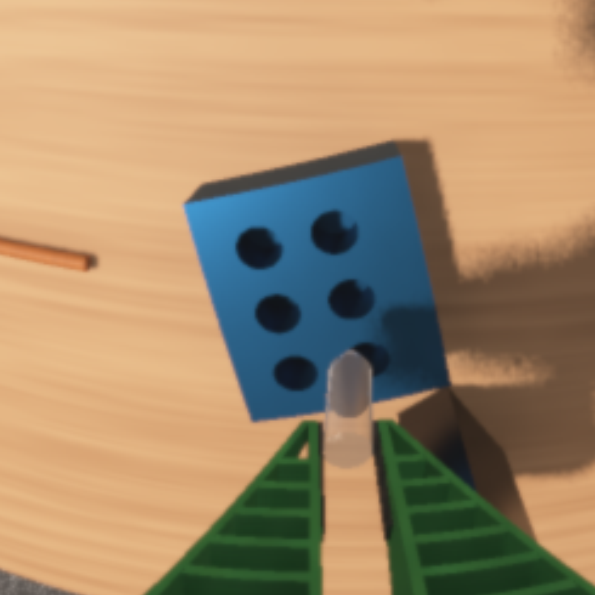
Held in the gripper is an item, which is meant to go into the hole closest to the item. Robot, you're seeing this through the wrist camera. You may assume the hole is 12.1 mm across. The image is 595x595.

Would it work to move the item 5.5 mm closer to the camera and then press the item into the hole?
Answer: Yes. It's already straight, so go ahead.
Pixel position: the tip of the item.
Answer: (350, 353)
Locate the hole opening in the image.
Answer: (351, 299)
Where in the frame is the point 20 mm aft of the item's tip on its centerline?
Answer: (349, 400)
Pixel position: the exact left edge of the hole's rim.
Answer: (328, 300)
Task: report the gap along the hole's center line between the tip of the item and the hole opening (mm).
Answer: 19.3
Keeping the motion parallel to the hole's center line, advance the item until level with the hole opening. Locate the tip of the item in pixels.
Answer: (350, 318)
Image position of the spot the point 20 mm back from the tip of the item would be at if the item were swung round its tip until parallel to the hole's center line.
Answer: (351, 400)
